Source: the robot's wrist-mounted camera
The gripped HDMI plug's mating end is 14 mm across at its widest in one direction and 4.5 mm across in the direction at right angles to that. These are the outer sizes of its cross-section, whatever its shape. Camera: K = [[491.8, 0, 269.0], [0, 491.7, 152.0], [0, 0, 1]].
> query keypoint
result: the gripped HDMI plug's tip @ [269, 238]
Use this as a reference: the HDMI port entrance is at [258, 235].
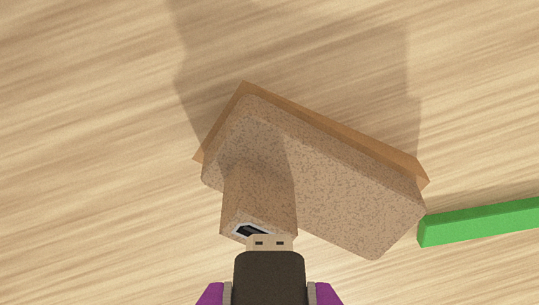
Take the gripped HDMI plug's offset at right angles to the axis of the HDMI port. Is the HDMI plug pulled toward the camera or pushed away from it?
pulled
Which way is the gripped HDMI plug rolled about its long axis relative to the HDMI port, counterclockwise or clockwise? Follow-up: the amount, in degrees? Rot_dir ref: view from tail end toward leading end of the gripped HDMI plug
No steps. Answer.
32° counterclockwise
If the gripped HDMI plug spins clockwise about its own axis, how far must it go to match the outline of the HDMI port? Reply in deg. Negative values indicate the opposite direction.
32
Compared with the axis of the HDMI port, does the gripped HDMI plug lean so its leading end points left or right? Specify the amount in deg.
1° right
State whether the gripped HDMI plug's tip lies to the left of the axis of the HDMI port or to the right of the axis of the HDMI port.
Right
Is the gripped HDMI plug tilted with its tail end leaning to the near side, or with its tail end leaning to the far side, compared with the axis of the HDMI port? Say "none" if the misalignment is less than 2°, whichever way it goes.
none
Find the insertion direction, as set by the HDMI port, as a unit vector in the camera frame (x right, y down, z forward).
[-0.01, -0.56, 0.83]
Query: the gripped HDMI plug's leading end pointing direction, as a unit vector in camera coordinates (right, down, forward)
[0.00, -0.56, 0.83]
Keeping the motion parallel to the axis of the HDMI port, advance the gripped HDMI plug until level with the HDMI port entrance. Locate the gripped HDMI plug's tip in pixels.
[269, 223]
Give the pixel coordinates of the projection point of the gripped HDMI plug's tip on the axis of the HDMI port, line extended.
[258, 250]
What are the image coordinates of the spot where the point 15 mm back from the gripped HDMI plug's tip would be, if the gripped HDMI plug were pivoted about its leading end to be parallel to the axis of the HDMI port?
[270, 276]
